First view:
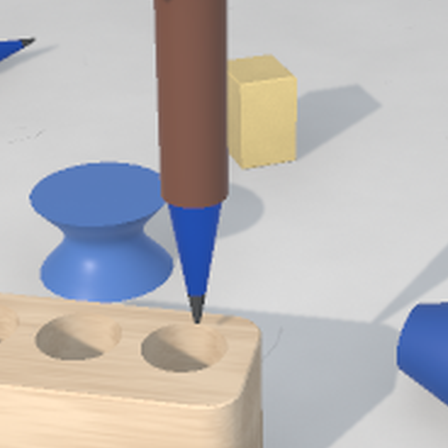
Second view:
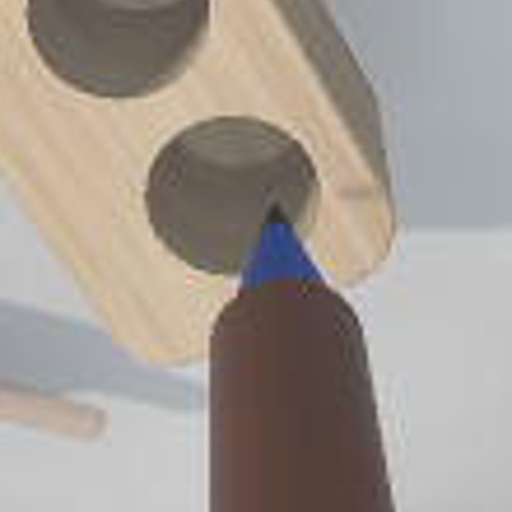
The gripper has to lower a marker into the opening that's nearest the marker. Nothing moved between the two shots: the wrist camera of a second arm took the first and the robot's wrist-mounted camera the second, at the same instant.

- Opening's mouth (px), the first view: (184, 346)
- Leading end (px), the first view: (197, 322)
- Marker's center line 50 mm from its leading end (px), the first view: (192, 113)
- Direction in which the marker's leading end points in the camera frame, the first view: [-0.02, 0.87, 0.49]
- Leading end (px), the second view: (274, 211)
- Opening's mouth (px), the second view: (233, 197)
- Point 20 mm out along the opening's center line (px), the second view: (229, 275)
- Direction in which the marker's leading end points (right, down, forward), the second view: [-0.05, -0.57, 0.82]
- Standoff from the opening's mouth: 4.3 mm
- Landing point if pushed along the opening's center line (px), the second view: (274, 196)
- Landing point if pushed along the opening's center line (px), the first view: (197, 337)
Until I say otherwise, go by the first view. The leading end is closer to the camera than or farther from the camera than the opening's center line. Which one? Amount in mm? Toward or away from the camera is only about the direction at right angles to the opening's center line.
Farther, 3.3 mm
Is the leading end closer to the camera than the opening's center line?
No
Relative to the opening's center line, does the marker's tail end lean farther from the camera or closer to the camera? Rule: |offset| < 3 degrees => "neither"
neither
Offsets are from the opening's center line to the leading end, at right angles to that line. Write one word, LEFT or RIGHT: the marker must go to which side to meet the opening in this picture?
LEFT
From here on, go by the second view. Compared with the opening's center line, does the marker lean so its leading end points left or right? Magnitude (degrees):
Left, 2 degrees
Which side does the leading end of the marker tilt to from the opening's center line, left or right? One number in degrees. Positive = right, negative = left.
-2
